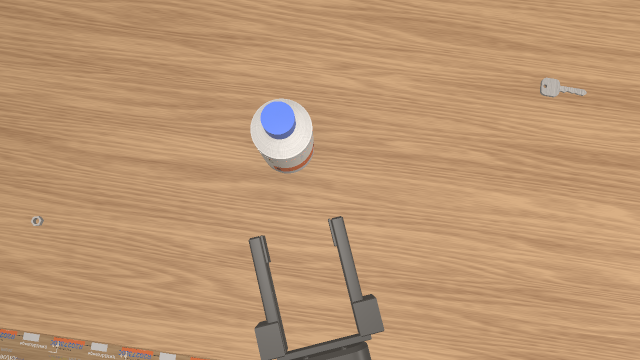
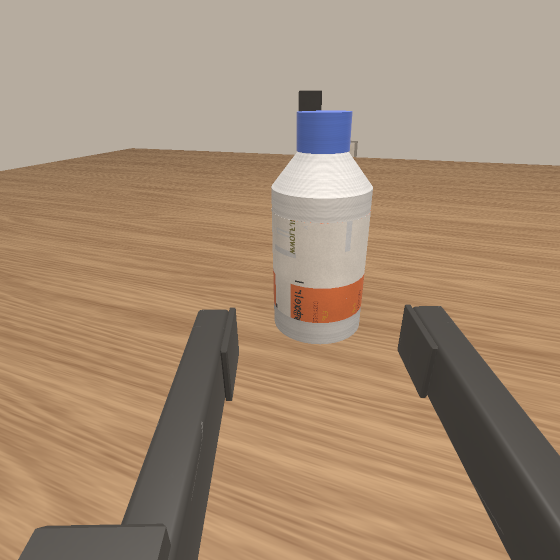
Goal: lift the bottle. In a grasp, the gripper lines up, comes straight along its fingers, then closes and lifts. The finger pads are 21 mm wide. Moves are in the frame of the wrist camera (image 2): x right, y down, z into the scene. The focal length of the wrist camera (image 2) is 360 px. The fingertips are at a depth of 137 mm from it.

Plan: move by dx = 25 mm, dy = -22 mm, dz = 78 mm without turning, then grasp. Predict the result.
A finger hits the bottle on the way in.
